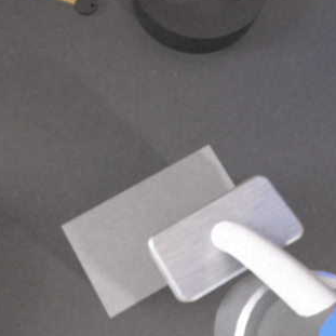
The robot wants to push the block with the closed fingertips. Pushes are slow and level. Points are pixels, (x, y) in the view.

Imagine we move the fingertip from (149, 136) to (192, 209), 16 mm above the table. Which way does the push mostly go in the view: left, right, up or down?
down

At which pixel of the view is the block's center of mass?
(154, 233)

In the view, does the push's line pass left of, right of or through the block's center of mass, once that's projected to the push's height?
Right of it

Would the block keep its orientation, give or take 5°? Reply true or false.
false
